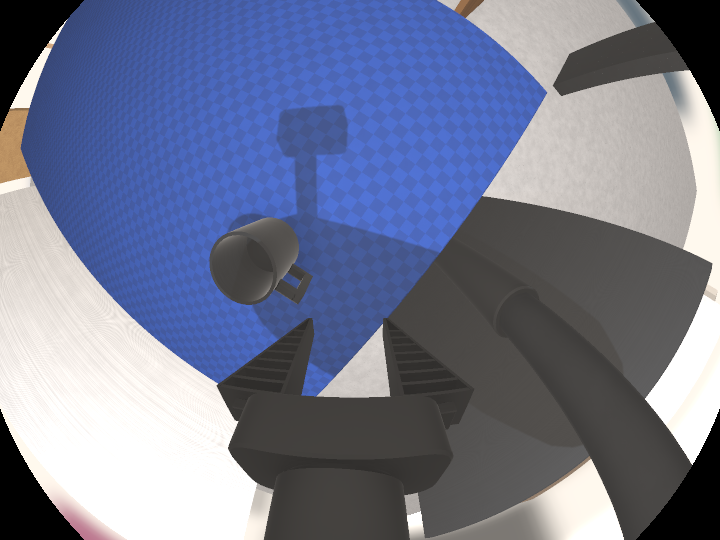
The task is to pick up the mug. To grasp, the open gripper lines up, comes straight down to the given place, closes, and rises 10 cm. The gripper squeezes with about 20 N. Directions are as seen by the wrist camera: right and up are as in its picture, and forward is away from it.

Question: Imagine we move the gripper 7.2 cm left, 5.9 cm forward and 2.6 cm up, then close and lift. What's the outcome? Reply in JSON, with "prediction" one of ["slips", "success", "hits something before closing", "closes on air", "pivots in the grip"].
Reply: {"prediction": "success"}

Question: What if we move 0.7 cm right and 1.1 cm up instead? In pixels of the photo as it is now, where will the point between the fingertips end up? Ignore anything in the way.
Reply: (358, 311)

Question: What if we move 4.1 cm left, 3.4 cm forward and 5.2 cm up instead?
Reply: (300, 253)

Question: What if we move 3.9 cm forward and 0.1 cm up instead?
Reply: (349, 314)

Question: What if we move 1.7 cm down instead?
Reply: (348, 350)

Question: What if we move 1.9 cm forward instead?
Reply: (349, 321)

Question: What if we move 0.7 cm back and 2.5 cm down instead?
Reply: (347, 364)

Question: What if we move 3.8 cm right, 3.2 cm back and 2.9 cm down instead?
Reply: (410, 385)

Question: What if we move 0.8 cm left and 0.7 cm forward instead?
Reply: (336, 324)
